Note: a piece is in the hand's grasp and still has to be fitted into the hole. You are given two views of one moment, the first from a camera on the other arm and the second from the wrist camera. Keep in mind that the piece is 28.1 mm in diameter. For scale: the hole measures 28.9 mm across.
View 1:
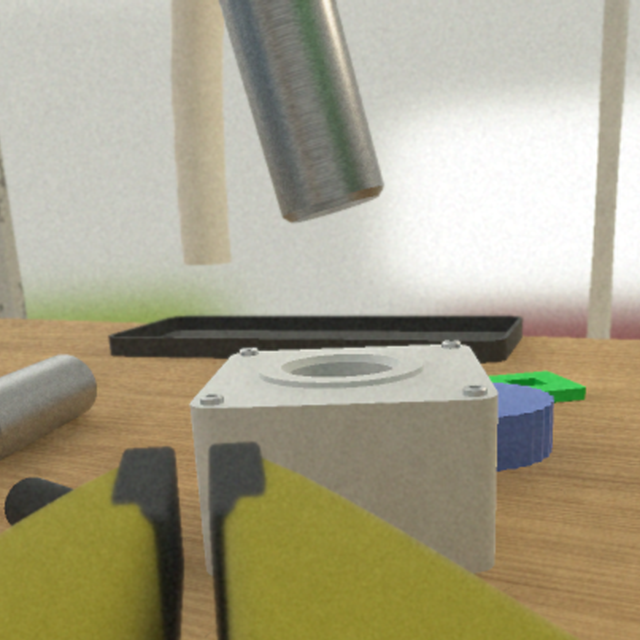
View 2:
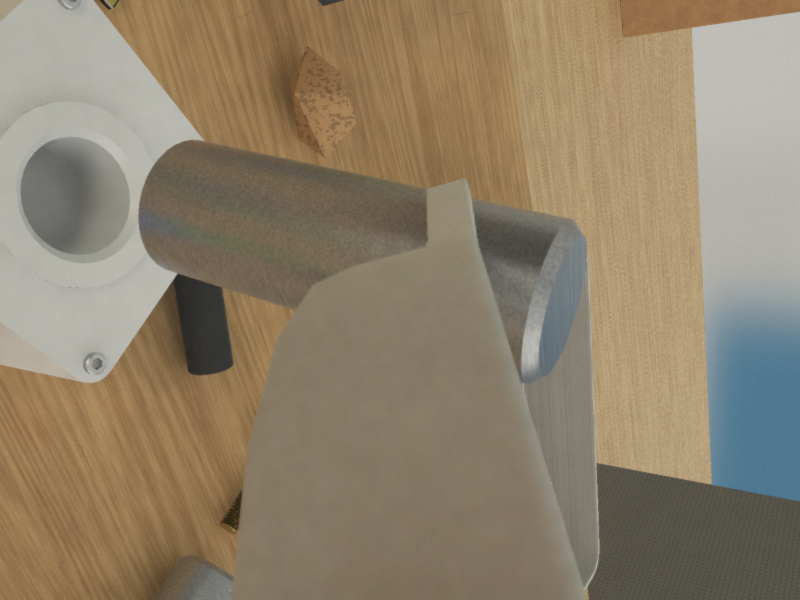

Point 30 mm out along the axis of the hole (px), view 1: x=336, y=251
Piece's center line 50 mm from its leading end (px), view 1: x=279, y=8
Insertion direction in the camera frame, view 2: [-0.83, -0.06, 0.56]
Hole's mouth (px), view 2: x=83, y=196
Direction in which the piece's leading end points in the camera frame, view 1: [0.28, 0.93, 0.23]
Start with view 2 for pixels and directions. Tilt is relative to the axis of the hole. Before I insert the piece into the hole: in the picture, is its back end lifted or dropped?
Dropped
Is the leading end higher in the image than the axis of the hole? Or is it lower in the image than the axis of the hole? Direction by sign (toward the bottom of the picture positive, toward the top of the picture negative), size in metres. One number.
+0.0028
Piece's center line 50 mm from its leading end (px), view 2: x=389, y=259
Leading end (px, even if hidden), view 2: x=182, y=205
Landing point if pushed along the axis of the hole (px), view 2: x=73, y=208
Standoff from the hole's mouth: 0.0404 m
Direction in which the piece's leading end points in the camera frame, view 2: [-0.88, -0.25, 0.41]
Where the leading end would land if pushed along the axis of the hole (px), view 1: x=341, y=362
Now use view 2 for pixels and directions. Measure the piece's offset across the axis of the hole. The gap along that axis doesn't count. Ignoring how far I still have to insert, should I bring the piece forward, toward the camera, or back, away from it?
I should bring it back.
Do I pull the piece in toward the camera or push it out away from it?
Push it out away from the camera, 3.0 mm.
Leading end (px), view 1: x=335, y=209
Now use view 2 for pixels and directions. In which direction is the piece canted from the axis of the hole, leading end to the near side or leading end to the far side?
Near side
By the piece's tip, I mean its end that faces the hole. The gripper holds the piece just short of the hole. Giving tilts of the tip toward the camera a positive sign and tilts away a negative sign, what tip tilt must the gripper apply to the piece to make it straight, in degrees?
-7°
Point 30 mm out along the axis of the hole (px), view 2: x=162, y=193
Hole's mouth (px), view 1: x=340, y=364
